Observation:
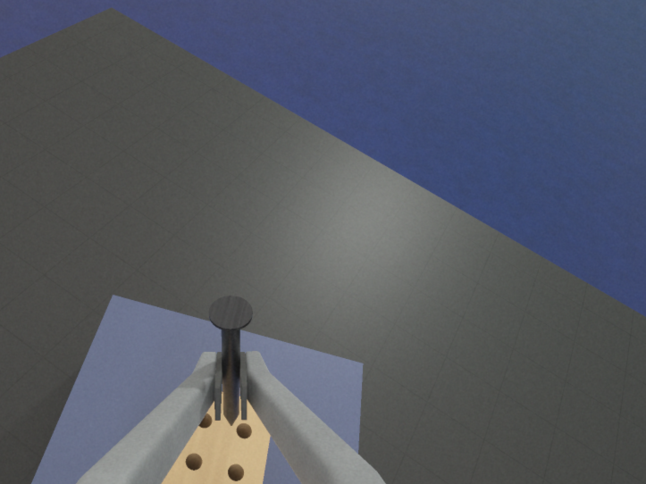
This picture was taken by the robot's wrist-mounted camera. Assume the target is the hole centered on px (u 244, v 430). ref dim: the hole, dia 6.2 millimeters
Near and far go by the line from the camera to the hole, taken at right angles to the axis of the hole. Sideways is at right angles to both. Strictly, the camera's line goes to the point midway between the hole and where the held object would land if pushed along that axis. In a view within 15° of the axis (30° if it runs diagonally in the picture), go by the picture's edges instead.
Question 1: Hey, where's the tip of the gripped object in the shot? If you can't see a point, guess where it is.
(231,425)

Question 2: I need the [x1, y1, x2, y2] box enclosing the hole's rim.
[236, 423, 251, 438]

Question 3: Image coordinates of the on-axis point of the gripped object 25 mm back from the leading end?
(231,383)

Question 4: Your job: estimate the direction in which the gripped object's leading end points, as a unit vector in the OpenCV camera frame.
[-0.03, 0.74, 0.67]

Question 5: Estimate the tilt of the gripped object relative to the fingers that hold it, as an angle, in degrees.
56.3

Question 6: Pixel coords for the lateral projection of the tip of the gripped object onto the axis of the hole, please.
(256,409)

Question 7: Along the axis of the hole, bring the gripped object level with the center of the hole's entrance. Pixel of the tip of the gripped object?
(221,445)

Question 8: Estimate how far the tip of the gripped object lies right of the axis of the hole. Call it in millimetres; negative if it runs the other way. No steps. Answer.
-5.1

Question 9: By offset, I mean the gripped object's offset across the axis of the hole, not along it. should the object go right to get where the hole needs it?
yes

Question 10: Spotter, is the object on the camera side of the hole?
Yes

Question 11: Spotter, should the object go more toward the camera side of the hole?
No

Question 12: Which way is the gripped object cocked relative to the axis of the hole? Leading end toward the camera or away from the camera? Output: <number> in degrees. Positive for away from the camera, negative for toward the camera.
-3.5

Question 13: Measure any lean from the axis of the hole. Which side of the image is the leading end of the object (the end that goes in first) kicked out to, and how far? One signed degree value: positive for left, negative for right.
-13.9°

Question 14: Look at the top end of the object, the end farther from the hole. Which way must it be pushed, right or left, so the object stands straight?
Right
